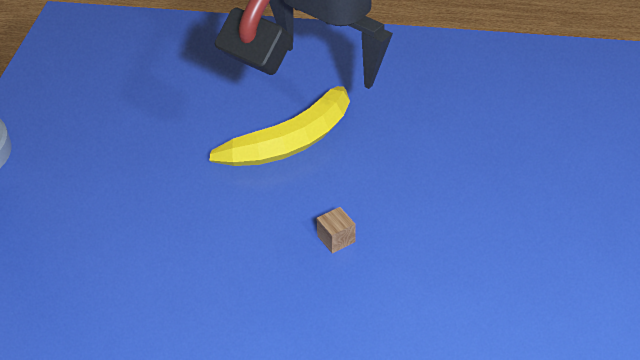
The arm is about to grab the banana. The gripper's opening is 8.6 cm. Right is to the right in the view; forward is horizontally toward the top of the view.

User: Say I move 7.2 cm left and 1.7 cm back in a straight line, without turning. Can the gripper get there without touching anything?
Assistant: Yes
